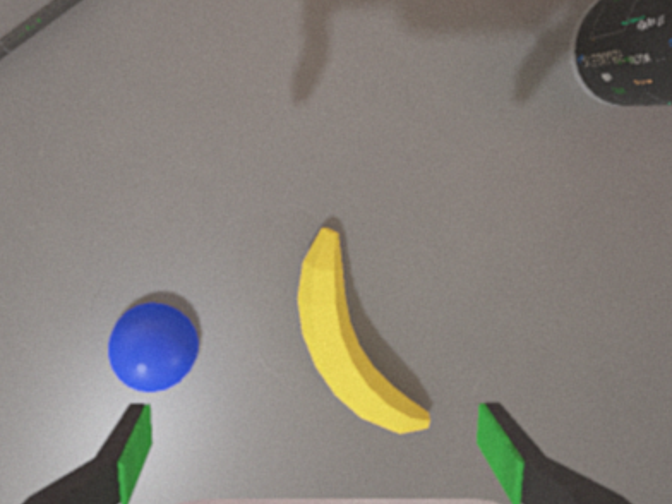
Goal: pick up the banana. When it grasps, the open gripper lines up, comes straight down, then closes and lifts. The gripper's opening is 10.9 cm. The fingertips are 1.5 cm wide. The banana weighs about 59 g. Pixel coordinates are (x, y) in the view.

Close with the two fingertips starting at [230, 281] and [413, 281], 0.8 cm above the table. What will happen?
It's held firmly, and lifts cleanly.
